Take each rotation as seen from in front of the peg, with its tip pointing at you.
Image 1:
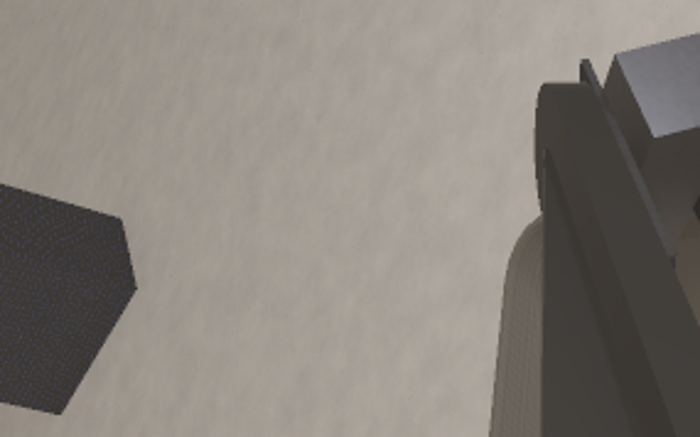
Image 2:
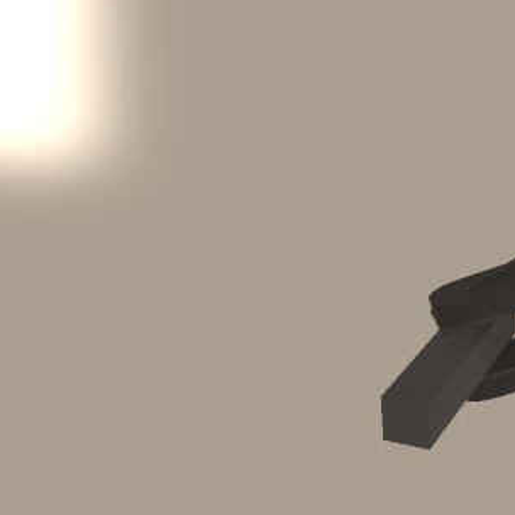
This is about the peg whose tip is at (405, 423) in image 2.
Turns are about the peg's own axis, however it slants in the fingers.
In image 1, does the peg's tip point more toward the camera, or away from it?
Away
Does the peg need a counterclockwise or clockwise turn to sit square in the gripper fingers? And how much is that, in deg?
15° counterclockwise
